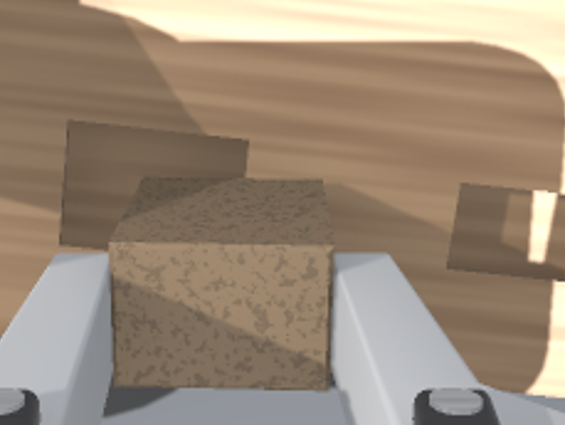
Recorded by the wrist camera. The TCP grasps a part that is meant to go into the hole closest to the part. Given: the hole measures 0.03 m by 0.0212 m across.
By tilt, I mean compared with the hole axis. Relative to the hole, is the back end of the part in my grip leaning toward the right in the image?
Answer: No
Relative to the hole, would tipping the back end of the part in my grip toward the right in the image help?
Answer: Yes
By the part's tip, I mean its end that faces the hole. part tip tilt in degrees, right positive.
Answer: 2
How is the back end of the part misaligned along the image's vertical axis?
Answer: Tilted down
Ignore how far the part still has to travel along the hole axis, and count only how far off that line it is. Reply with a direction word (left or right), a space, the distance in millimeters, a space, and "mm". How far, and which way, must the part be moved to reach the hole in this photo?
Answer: left 13.2 mm
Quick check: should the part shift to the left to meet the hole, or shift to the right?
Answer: It should shift to the left.
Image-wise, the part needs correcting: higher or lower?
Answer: Higher
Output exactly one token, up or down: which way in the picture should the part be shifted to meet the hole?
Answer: up
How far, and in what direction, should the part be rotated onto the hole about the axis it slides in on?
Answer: 6 degrees clockwise
